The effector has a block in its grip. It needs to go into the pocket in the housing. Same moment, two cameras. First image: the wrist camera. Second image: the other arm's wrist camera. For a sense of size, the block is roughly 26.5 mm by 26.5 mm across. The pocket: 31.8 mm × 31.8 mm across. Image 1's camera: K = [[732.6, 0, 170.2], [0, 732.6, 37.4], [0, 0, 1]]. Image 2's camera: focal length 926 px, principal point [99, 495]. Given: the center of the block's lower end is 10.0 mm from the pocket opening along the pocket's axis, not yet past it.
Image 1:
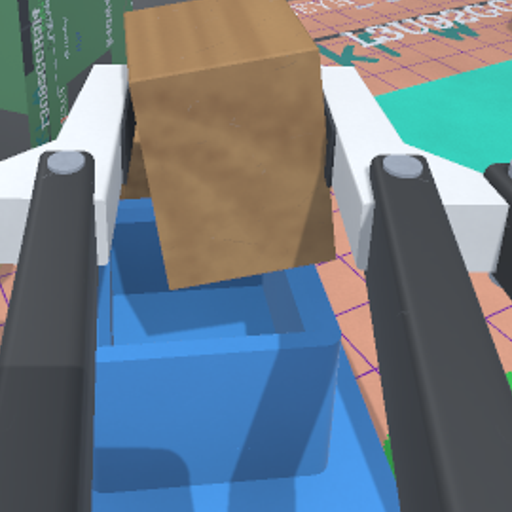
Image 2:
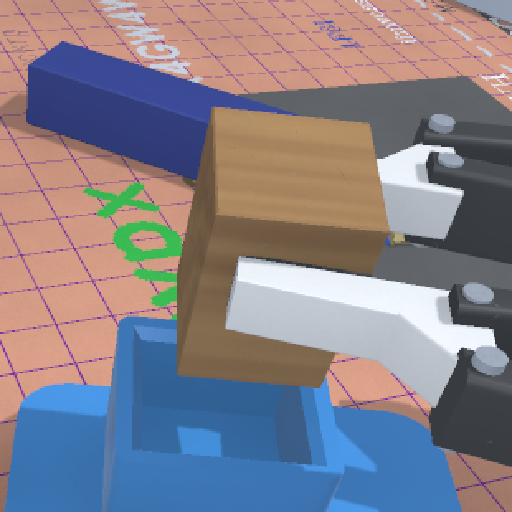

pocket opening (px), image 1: [197, 263]
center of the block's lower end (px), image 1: [238, 224]
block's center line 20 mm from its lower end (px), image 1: [224, 125]
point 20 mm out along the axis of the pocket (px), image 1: [198, 169]
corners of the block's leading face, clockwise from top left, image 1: [158, 193], [295, 168], [336, 261], [169, 292]
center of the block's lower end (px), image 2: [245, 329]
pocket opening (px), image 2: [224, 391]
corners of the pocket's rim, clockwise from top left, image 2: [143, 332], [296, 346], [315, 457], [143, 442]
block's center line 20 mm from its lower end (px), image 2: [270, 249]
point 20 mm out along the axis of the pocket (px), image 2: [245, 308]
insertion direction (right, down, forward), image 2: [-0.09, 0.66, 0.75]
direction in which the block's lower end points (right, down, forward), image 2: [-0.09, 0.54, 0.83]
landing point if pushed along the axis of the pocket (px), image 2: [235, 369]
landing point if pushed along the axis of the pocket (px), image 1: [237, 270]
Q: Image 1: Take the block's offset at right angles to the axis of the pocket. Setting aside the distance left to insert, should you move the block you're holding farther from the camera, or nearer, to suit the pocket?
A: Farther
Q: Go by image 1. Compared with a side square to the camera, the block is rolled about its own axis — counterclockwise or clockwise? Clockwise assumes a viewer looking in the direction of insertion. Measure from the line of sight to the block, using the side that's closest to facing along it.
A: counterclockwise
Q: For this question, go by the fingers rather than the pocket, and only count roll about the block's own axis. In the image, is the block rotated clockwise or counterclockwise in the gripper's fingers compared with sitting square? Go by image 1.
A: counterclockwise
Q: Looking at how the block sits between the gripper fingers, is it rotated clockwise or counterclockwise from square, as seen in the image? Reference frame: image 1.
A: Counterclockwise
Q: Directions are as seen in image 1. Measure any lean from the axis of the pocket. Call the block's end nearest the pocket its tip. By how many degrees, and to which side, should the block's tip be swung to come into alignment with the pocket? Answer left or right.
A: 8 degrees, left
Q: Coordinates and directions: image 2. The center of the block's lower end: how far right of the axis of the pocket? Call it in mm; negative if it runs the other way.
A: 0.9
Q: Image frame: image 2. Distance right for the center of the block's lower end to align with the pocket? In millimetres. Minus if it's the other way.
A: -0.9
